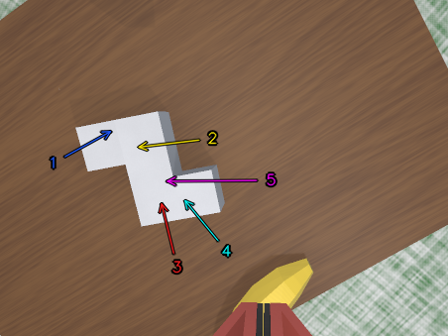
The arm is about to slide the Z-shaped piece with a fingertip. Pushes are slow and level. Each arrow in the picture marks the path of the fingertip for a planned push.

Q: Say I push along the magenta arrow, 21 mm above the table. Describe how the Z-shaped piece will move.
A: It slides, and turns clockwise by about 15° (seen from above).
